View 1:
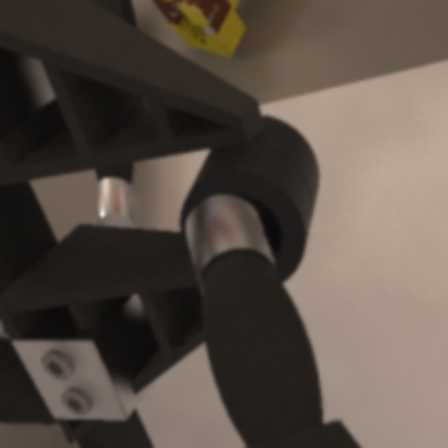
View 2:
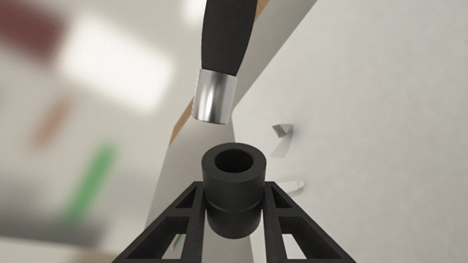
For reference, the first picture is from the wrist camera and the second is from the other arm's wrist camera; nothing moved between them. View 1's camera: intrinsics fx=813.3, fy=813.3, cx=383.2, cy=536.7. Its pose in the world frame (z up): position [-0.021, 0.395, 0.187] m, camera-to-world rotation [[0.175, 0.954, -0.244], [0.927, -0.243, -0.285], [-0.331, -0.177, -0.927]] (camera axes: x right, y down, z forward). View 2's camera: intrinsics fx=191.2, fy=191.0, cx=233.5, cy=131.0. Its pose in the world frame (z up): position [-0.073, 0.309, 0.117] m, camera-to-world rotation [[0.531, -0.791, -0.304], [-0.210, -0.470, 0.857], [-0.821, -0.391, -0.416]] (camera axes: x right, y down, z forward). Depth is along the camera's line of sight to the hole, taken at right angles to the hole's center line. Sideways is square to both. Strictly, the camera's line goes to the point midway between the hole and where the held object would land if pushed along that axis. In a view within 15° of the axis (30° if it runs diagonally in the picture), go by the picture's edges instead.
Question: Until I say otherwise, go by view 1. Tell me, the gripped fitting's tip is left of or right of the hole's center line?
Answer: Left
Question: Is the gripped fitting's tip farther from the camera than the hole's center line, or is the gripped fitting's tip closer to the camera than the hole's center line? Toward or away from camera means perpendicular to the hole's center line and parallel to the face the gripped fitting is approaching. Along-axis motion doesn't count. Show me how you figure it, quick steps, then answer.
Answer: View 1: tip at (223, 227), hole at (243, 234)
View 2: tip at (209, 119), hole at (234, 159)
Let g be the gap along the axis, d the offset away from view 1's camera, and s the offset to the right in view 1
s ≈ -2.8 mm
In view 1 it looks 0.2 mm out along the axis: 0.45 g + 0.89 d + 0.02 s = 0.2
In view 2 it looks 10.3 mm out along the axis: 0.8 g - 0.35 d + 0.49 s = 10.3
Solving: g = 12.1 mm, d = -5.8 mm
Final answer: Closer
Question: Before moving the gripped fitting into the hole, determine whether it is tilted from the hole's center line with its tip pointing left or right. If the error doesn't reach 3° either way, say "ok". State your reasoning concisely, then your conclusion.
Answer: Tip at (223, 227)
30 mm back along its center line: (269, 383)
If it were straight, that would be at (173, 352)
The difference has a component of 100.9 px right
At about 9.59 px/mm, that's 100.9 / 9.59 = 10.5 mm
Its rear end leans asin(10.5 / 30) = 20° that way, so its tip points left
Final answer: Left
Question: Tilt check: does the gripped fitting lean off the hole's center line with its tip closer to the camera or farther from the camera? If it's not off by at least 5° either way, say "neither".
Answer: neither
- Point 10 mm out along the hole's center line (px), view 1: (231, 266)
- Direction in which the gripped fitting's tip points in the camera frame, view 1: [-0.28, -0.78, 0.56]
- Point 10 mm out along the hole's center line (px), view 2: (234, 128)
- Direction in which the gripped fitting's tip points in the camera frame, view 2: [-0.21, 0.96, 0.21]
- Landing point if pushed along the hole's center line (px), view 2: (212, 157)
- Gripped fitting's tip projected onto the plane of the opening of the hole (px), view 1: (237, 190)
